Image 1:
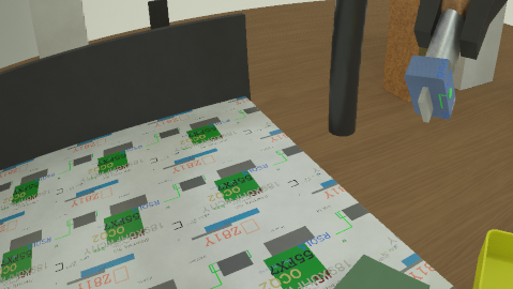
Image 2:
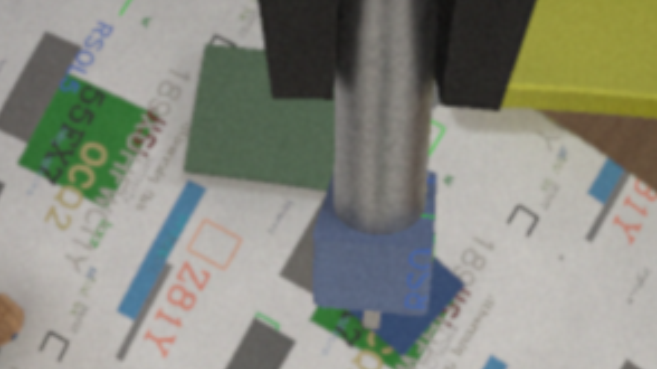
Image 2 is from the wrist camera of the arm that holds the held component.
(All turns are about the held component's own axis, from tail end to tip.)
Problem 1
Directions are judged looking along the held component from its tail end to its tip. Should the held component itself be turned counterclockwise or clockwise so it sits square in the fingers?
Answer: counterclockwise

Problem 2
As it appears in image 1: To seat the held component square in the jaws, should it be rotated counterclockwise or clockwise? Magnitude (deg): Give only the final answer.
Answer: clockwise, 8 deg

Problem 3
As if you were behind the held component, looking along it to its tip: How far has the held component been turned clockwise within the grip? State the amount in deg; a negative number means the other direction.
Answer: 8

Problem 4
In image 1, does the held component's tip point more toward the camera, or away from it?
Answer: toward
